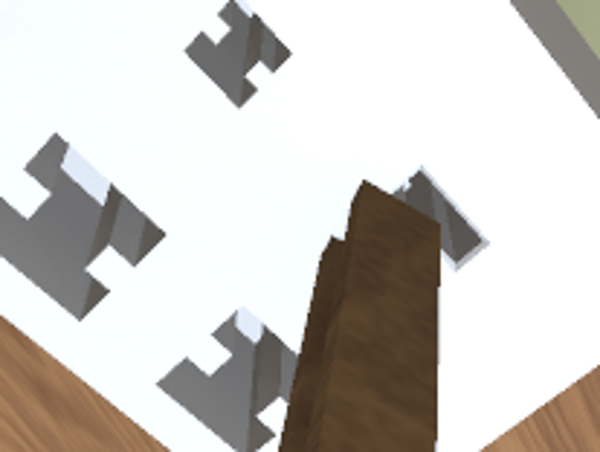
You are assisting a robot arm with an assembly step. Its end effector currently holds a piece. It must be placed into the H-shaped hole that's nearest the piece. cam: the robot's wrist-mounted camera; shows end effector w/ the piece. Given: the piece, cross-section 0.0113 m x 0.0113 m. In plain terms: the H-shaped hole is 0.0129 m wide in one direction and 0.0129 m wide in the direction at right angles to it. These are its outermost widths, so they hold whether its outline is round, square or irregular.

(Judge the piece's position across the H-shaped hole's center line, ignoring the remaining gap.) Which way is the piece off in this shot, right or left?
It's off to the left.

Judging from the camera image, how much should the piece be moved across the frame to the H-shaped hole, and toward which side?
4 mm toward the right

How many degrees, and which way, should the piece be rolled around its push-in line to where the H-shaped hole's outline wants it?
18° clockwise.

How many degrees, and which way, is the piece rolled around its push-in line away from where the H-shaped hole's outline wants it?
18° counterclockwise.
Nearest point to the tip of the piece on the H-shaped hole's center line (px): [414, 244]

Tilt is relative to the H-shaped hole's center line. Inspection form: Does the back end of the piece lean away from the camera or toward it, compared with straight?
The back end leans 5° toward the camera.

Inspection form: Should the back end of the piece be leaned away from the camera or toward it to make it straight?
The back end should be leaned 5° away from the camera.

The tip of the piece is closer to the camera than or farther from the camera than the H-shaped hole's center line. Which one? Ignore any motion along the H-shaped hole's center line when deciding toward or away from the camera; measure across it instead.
Closer

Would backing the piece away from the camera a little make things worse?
No
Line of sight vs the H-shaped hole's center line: 26°
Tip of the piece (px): [380, 238]
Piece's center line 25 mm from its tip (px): [370, 321]
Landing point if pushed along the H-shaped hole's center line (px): [380, 235]
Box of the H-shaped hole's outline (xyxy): [351, 176, 477, 301]
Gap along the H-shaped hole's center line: 1 mm
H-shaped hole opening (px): [414, 241]
